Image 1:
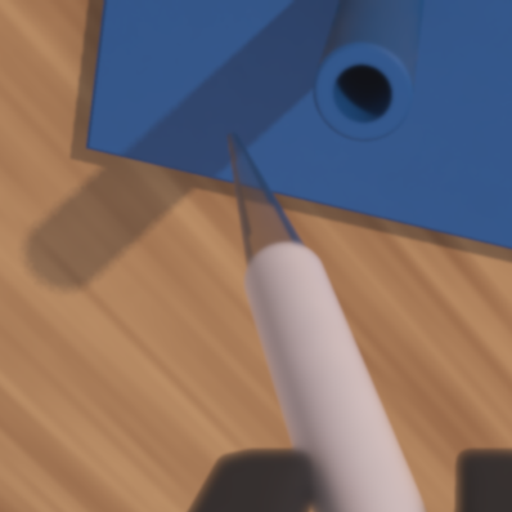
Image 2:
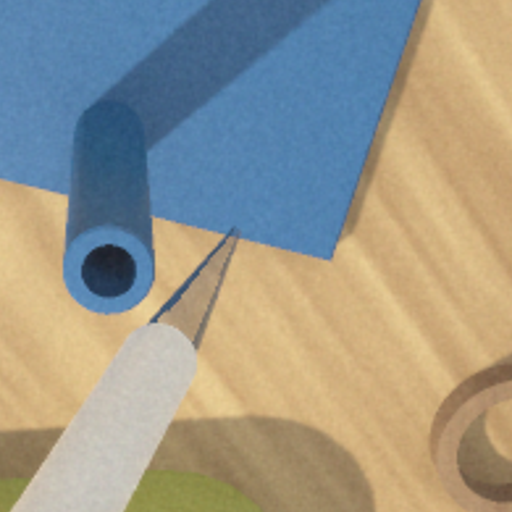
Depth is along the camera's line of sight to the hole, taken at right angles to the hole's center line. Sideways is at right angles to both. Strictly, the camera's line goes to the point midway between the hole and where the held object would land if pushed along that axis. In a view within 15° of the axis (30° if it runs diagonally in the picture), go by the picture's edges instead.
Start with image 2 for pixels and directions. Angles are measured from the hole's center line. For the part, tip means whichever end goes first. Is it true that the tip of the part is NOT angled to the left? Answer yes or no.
yes

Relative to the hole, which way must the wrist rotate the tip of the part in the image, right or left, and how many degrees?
Left, 14 degrees

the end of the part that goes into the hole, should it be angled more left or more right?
left

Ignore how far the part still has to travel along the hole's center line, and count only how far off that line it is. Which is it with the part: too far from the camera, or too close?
Too close to the camera, 3.1 mm.

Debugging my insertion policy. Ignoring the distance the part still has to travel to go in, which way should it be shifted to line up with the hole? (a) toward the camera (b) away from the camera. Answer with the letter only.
b

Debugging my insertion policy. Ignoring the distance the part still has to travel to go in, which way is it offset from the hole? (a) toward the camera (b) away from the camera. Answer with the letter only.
a

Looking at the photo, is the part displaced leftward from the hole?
No

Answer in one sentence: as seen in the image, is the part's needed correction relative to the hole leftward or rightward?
Its needed correction is leftward.

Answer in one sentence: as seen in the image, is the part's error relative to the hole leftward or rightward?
Its error is rightward.

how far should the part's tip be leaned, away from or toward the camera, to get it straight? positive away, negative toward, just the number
-2°

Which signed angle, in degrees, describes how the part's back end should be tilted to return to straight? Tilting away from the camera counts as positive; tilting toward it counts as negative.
+2°
